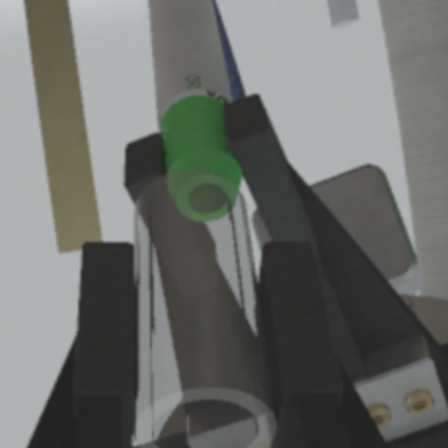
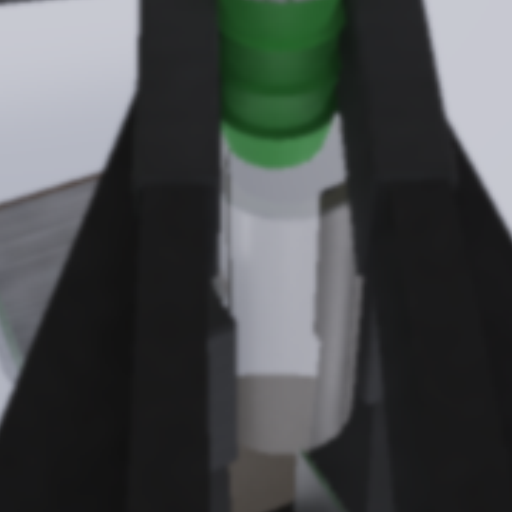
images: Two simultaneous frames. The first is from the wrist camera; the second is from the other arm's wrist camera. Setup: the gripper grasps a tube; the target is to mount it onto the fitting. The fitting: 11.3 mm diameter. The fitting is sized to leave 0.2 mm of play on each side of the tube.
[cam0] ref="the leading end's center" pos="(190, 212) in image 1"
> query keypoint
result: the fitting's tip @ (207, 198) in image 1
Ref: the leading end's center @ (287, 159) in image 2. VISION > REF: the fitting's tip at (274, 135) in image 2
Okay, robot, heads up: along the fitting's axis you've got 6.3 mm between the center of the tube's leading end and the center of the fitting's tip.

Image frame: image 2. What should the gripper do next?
Move the tube 1.3 mm to the left and 3.8 mm nearer to the camera. Then slide it straight on.
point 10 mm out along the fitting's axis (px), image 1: (213, 244)
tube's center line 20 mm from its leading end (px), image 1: (197, 318)
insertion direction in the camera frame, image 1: [-0.01, -0.59, 0.81]
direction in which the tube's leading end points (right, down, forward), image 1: [0.01, -0.59, 0.81]
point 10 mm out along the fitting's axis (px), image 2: (271, 215)
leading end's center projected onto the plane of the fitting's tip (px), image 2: (290, 108)
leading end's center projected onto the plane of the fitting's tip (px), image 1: (187, 184)
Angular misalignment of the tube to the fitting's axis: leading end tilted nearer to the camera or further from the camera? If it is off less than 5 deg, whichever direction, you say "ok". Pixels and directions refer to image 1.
ok
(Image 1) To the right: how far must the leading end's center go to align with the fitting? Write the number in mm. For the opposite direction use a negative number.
2.6
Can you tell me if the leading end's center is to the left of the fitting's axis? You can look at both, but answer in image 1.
yes
